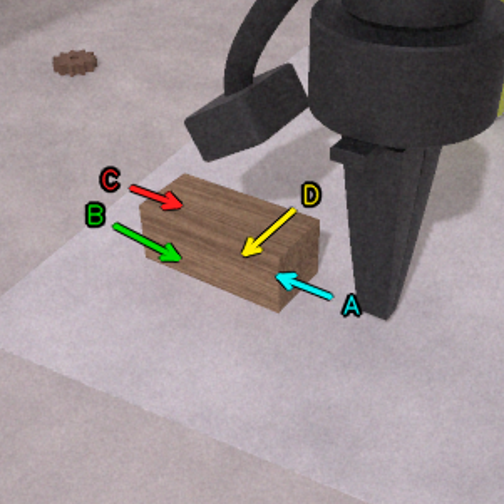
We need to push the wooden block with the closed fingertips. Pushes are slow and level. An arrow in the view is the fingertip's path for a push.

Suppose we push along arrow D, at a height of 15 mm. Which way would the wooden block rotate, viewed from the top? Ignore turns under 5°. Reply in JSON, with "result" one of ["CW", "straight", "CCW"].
{"result": "CW"}
